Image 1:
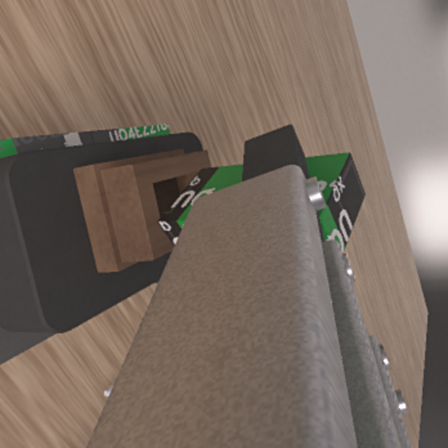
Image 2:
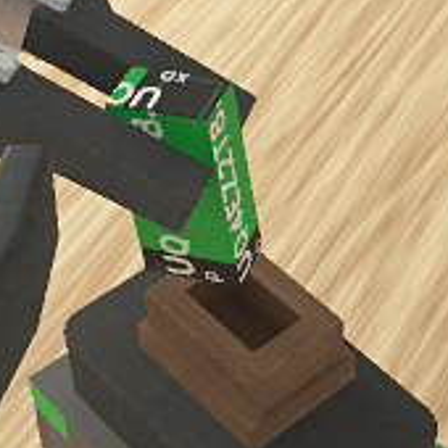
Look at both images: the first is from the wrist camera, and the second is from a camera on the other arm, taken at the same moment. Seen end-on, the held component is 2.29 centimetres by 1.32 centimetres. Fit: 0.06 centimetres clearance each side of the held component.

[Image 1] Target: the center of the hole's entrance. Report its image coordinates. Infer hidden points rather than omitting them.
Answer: [183, 198]
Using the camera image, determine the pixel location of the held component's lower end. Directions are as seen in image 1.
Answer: [191, 211]
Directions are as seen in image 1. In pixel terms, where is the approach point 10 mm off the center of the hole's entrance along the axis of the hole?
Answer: [209, 195]
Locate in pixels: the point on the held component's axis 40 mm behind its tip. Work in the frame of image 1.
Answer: [316, 205]
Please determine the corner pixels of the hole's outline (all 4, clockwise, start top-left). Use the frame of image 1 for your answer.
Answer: [152, 183], [201, 170], [210, 212], [163, 231]
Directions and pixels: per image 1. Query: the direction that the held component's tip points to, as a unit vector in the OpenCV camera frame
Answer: [-0.85, 0.07, 0.53]
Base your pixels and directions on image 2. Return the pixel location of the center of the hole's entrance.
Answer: [242, 304]
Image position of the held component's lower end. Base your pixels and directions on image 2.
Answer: [204, 258]
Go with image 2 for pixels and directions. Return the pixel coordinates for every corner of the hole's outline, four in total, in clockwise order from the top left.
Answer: [184, 290], [233, 259], [302, 318], [253, 352]
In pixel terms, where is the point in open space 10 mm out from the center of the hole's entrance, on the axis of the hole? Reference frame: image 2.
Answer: [240, 274]
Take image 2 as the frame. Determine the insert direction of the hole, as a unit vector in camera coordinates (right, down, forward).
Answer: [0.02, 0.76, 0.65]
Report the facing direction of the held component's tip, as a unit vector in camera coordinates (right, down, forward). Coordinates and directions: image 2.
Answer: [0.12, 0.79, 0.61]
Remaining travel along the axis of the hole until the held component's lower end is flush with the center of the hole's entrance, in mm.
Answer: 9.4 mm
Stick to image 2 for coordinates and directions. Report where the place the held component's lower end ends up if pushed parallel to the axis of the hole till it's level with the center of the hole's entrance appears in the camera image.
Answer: [207, 286]
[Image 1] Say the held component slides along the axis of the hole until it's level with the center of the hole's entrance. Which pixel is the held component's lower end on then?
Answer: [165, 214]
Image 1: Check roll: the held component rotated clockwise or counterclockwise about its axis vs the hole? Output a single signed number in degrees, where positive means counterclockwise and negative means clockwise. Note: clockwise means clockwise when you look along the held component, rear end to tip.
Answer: +27.7
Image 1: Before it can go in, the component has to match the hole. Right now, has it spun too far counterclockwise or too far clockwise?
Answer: counterclockwise
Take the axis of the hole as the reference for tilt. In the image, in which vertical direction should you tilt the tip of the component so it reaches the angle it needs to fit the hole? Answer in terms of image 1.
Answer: Down
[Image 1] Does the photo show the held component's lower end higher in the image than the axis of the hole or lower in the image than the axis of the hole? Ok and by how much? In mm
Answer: Lower, 3.9 mm
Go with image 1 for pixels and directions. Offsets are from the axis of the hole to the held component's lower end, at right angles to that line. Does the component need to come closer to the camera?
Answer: No.
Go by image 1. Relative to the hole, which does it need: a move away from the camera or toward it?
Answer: away
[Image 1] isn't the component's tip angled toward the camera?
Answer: no
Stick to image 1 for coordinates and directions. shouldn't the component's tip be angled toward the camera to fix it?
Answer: yes
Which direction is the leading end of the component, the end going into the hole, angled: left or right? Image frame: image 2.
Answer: right
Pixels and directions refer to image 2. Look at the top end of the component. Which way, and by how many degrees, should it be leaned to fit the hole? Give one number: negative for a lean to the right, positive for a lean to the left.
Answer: -5.5°
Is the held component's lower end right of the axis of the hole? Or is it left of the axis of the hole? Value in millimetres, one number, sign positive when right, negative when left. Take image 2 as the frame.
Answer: -7.7
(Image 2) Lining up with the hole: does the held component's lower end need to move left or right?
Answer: Right
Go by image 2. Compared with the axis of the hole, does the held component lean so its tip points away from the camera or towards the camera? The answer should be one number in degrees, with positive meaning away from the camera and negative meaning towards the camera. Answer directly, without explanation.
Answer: -3.4
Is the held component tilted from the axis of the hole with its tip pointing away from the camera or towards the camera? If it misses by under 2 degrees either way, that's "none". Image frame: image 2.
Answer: Towards
